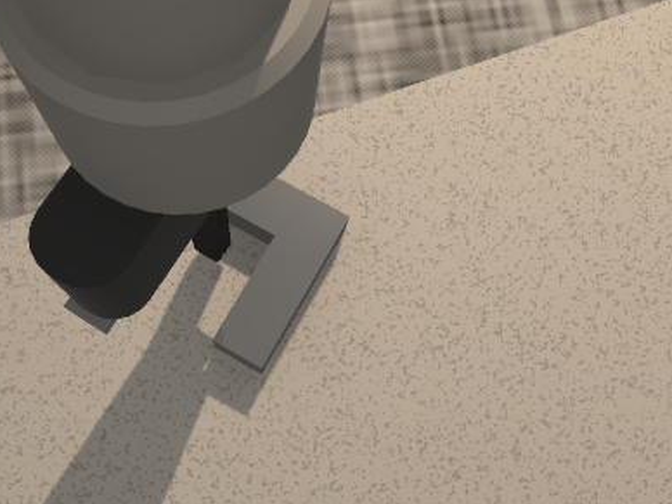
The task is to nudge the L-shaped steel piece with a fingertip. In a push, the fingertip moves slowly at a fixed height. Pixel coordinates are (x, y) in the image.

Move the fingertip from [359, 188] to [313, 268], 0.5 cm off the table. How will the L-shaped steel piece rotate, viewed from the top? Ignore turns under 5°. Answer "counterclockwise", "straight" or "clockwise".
clockwise
